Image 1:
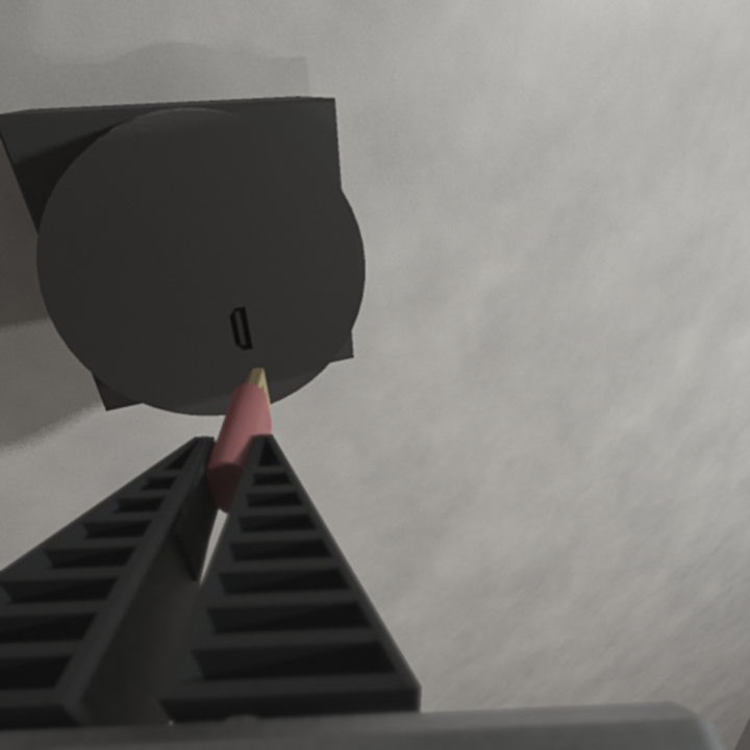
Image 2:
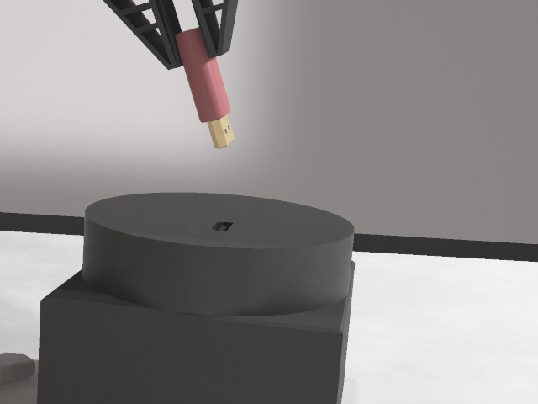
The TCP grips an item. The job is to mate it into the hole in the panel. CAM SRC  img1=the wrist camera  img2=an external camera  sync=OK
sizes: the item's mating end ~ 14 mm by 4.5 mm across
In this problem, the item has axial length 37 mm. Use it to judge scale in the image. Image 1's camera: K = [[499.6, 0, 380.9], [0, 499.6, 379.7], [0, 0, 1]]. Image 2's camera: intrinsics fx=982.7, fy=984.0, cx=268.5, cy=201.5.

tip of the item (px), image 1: [259, 389]
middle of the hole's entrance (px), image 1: [240, 329]
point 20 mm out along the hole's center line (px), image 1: [250, 357]
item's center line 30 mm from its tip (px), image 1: [236, 467]
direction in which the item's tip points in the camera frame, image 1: [-0.03, -0.57, 0.82]
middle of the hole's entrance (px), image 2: [221, 226]
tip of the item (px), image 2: [224, 144]
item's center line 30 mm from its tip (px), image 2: [196, 51]
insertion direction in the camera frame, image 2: [-0.08, 0.98, 0.18]
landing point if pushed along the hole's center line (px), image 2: [218, 230]
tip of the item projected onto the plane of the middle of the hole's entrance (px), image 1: [244, 347]
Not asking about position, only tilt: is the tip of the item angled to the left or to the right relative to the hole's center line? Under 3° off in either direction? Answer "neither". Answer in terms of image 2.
right
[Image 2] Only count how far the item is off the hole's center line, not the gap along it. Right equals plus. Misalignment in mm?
-1.0 mm
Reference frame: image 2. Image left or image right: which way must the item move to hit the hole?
Image right
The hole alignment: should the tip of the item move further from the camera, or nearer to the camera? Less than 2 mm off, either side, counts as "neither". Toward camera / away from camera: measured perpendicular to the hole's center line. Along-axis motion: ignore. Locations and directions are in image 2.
further
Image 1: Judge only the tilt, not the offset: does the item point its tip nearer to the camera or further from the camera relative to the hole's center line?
nearer
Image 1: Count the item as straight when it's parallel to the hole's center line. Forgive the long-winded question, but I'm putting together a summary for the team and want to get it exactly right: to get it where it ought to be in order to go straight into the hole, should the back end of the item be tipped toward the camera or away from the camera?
Toward
